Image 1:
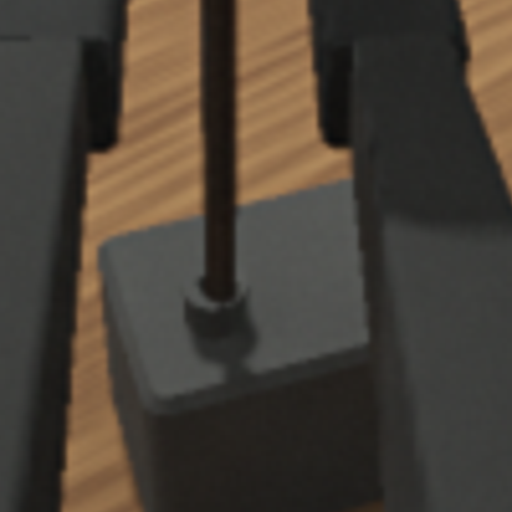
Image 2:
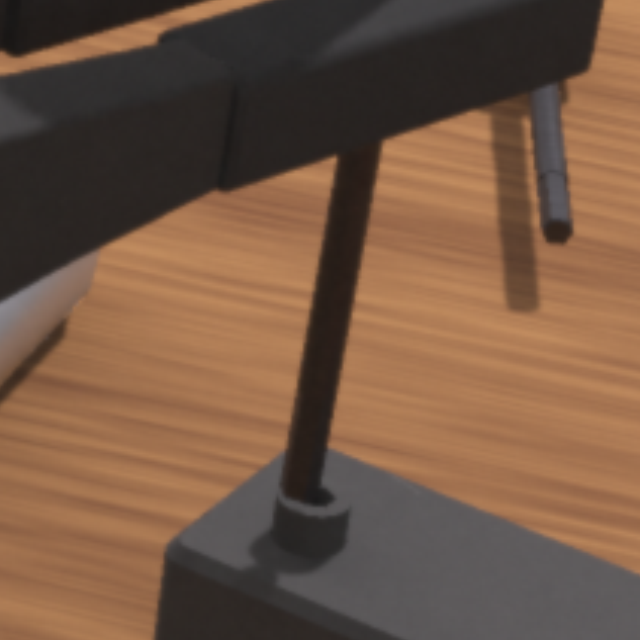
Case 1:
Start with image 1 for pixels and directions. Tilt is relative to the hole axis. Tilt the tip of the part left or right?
Right
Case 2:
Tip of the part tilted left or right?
Left
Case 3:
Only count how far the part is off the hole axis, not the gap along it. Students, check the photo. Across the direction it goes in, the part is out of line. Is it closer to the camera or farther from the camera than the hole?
Closer
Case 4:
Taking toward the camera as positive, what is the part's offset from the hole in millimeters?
2.7 mm
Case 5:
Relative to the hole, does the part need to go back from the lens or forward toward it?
Back from the lens, 2.7 mm.
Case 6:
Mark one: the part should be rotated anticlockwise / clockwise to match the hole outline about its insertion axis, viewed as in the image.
anticlockwise
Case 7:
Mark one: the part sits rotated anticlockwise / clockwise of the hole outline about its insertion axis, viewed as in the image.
clockwise
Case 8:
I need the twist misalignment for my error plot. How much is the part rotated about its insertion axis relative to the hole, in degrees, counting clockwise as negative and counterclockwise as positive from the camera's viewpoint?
-16°
